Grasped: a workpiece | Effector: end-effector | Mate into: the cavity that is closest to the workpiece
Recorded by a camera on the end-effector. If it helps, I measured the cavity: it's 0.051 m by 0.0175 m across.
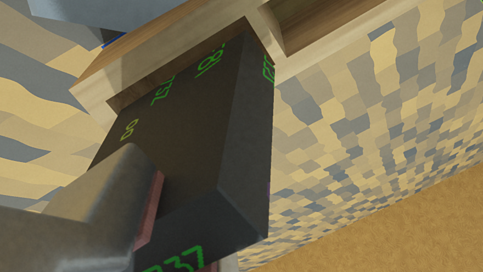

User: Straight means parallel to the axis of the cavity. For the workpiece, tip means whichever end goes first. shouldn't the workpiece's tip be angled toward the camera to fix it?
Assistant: no

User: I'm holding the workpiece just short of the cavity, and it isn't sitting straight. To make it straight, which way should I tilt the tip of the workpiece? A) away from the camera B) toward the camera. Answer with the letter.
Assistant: A

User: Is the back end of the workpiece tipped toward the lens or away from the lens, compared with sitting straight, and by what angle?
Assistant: Away from the lens, 6°

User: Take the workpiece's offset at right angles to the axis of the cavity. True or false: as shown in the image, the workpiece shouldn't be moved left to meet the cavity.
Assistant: False

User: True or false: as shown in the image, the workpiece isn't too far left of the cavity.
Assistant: True

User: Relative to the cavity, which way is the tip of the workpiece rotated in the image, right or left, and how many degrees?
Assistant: Right, 2 degrees

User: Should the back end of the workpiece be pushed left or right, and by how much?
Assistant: Right, 2°

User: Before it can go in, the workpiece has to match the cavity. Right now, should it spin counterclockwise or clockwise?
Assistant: clockwise

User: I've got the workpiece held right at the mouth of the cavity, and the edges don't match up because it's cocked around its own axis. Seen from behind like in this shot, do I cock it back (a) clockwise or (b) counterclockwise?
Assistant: a
